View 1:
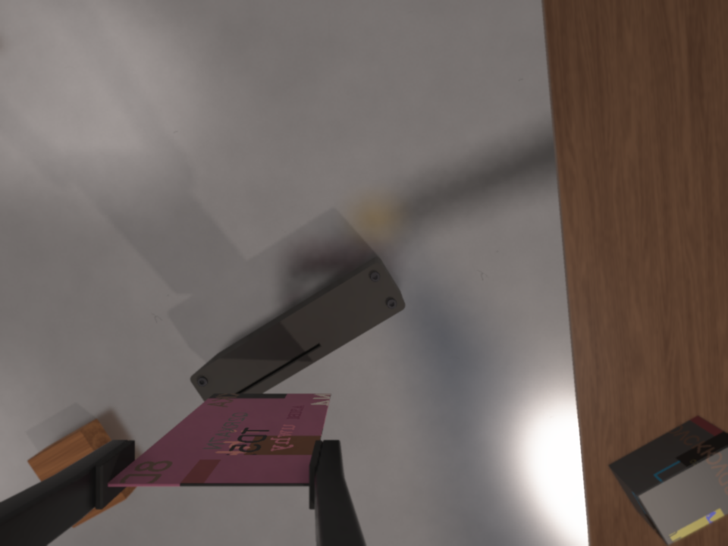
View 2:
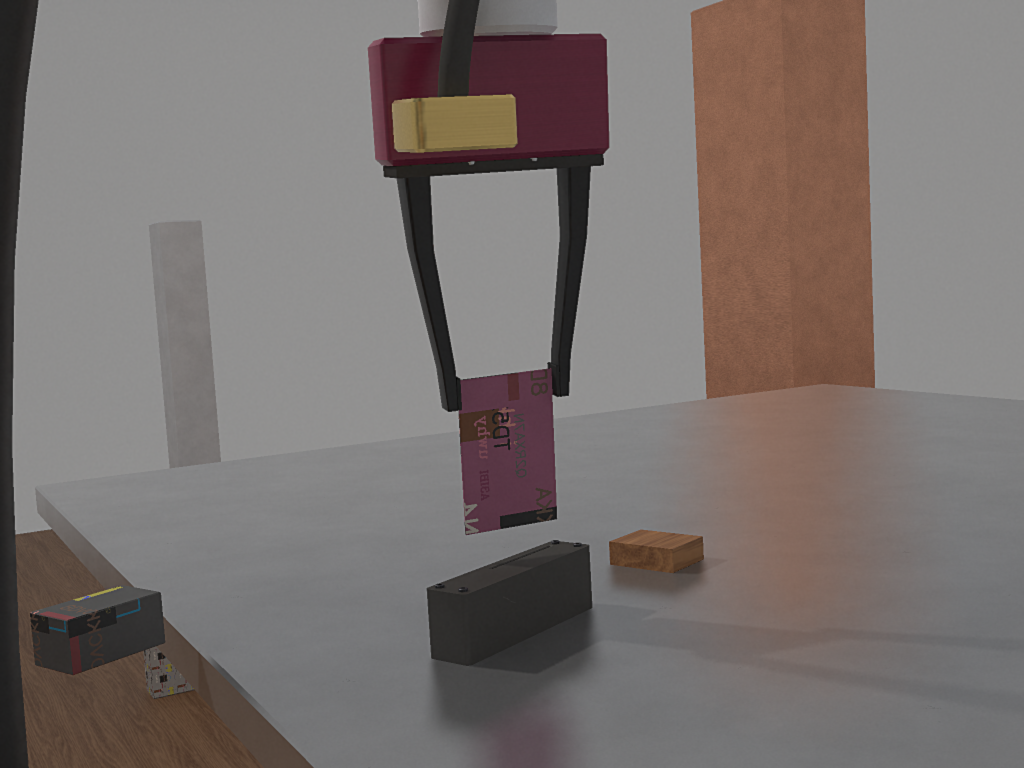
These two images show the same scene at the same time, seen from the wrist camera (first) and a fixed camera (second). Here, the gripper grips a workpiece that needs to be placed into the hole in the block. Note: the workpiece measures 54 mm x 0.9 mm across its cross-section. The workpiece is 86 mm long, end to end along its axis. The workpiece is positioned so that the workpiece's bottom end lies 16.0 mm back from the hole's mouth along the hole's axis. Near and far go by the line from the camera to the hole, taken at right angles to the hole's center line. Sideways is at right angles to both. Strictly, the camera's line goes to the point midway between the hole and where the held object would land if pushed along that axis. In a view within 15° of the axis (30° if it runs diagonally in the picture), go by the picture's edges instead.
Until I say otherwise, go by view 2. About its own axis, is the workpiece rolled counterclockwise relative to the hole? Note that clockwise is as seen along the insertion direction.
no
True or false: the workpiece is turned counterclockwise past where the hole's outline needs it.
False
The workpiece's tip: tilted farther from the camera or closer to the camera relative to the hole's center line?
farther
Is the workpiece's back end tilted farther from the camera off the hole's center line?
no
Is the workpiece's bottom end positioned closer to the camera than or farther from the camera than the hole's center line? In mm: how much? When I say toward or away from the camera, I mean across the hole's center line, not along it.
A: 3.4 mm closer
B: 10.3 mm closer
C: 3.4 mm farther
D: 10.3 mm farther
C
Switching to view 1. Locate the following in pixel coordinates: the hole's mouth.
[273, 372]
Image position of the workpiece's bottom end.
[272, 394]
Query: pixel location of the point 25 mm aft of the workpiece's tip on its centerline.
[260, 411]
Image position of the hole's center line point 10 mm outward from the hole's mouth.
[268, 379]
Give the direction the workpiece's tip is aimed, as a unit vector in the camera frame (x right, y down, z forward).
[0.00, 0.00, 1.00]
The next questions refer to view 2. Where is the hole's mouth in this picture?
[522, 556]
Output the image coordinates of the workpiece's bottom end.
[511, 527]
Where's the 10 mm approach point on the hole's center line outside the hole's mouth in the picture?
[521, 538]
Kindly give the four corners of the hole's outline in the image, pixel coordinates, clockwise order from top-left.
[491, 567], [548, 546], [550, 546], [493, 568]
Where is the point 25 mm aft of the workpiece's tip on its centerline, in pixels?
[509, 483]
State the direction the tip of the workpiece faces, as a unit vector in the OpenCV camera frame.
[0.05, 0.97, 0.22]
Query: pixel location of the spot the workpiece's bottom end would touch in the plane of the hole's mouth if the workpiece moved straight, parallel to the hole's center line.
[513, 555]
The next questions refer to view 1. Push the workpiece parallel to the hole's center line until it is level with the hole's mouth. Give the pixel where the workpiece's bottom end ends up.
[279, 381]
